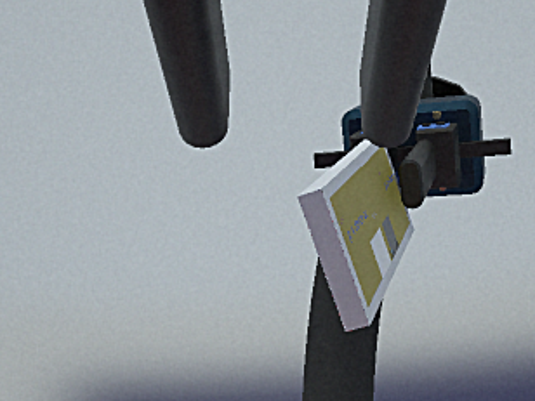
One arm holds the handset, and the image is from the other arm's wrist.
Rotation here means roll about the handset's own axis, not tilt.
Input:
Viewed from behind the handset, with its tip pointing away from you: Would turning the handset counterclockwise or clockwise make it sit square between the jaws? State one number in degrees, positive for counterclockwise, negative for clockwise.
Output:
13.6
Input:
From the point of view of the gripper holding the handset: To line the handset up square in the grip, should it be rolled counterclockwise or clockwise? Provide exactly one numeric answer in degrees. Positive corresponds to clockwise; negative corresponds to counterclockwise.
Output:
-13.6
